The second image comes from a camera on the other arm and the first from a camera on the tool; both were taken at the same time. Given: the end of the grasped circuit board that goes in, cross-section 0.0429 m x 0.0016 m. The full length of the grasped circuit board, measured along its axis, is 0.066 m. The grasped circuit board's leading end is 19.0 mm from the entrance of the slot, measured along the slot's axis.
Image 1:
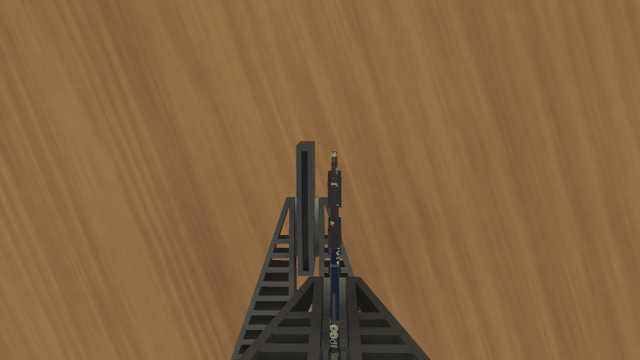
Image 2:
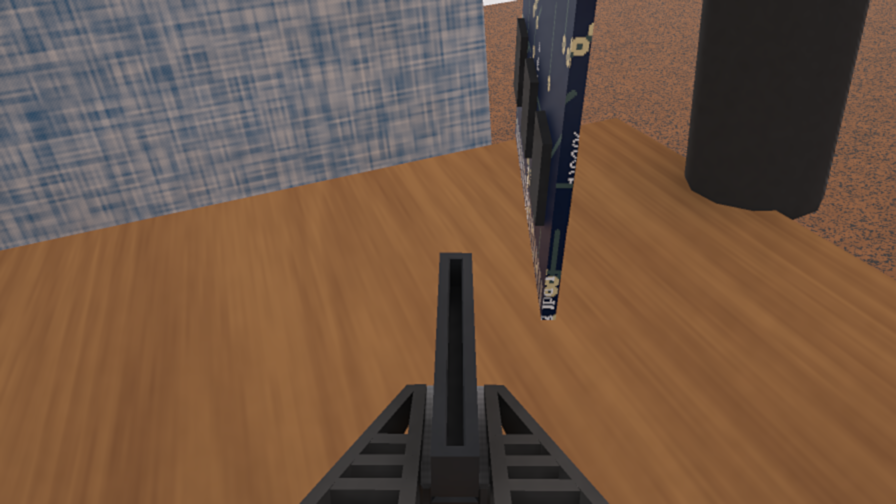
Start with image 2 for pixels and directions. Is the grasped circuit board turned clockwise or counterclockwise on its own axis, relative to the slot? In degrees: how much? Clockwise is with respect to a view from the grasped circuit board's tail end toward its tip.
0 degrees
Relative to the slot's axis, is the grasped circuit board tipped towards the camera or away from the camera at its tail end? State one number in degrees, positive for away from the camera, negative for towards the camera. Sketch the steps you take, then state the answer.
If it were straight, the grasped circuit board would be seen about 63° from end-on
It's seen about 55° from end-on
Its tail end leans 63 - 55 = 8° towards the camera, so its tip points away from the camera
Answer: -8
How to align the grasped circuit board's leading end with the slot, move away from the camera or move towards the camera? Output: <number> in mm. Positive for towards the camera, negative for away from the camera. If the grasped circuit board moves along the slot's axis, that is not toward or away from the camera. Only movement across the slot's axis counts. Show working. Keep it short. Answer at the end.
Image 2: tip at (531, 210), slot at (455, 333)
Image 1: tip at (334, 217), slot at (304, 212)
Let g be the gap along the axis, d the offset away from image 2's camera, and s the offset to the right in image 2
s ≈ 10.2 mm
In image 2 it looks 16.9 mm out along the axis: 0.79 g + 0.61 d - 0.04 s = 16.9
In image 1 it looks -0.9 mm out along the axis: 0.23 g - 0.96 d - 0.18 s = -0.9
Solving: g = 19.1 mm, d = 3.6 mm
Answer: 3.6
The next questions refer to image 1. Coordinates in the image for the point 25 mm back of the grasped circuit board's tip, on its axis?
(334, 253)
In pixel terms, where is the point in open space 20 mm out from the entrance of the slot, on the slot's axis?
(301, 227)
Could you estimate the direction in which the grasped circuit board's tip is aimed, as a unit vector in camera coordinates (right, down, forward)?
[0.03, -0.30, 0.95]
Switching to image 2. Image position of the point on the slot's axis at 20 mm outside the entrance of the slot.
(455, 213)
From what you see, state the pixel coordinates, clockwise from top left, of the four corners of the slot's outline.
(449, 257), (461, 258), (463, 444), (446, 444)
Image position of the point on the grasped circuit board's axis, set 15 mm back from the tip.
(539, 111)
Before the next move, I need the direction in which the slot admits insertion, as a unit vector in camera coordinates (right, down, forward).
[0.00, 0.87, 0.50]
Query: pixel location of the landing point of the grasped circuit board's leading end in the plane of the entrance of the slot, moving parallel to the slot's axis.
(523, 321)
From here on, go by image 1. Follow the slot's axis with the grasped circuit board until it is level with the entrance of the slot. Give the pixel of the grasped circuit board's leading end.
(334, 204)
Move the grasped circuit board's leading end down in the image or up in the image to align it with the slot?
Down
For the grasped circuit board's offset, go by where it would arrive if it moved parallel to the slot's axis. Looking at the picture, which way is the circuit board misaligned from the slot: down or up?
Up
